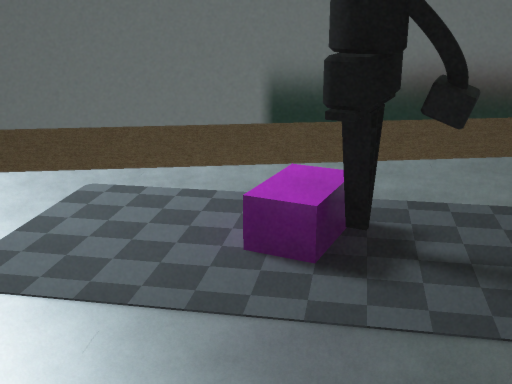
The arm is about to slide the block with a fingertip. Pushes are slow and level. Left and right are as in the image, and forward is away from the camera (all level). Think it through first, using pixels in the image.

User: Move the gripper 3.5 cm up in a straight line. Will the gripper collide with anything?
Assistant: Path of the gripper's tip: (357, 227) to (359, 185)
Height above the table: 1.4 cm to 5.0 cm
Nothing is in the way.
Answer: No
